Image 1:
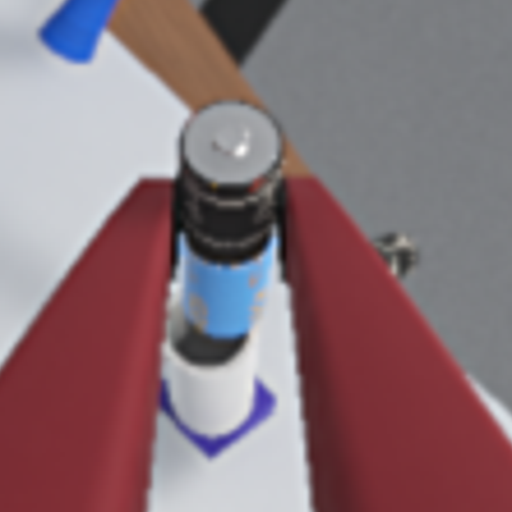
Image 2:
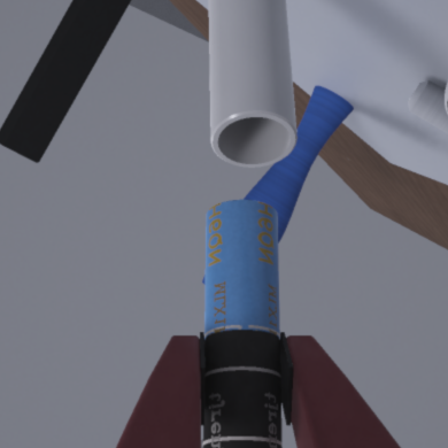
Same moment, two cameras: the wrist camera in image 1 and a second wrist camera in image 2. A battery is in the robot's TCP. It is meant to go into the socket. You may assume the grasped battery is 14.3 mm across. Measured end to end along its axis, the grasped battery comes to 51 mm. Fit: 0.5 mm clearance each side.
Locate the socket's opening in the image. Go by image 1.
(207, 327)
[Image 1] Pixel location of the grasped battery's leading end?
(224, 298)
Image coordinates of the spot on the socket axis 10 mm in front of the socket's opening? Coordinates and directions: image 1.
(206, 313)
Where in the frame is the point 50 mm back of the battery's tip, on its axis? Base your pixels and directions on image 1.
(231, 142)
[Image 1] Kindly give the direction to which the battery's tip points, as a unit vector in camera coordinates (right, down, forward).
[-0.02, 0.51, 0.86]
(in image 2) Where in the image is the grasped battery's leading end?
(241, 214)
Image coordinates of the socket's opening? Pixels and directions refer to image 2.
(254, 141)
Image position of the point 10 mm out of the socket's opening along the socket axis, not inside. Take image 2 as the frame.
(255, 179)
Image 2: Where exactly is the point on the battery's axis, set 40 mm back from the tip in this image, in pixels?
(242, 412)
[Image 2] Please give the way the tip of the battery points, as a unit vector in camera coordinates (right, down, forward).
[0.01, -0.94, 0.34]
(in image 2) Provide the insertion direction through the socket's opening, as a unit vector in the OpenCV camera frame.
[-0.01, -0.87, 0.48]
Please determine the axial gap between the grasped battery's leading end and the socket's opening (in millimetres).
18.4 mm
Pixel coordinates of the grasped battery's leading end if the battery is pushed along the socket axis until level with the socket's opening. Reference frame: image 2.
(239, 142)
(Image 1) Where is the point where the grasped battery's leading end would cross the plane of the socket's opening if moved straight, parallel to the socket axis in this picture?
(225, 326)
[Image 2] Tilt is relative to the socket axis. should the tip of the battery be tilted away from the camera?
yes
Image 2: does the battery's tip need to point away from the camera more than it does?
yes
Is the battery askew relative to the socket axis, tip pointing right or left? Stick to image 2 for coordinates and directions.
right
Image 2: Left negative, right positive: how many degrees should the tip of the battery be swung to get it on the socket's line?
-2°
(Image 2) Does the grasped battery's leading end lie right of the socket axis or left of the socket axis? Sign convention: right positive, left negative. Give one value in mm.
-3.1
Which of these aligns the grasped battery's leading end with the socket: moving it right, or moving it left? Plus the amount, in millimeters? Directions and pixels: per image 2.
right, 3.1 mm
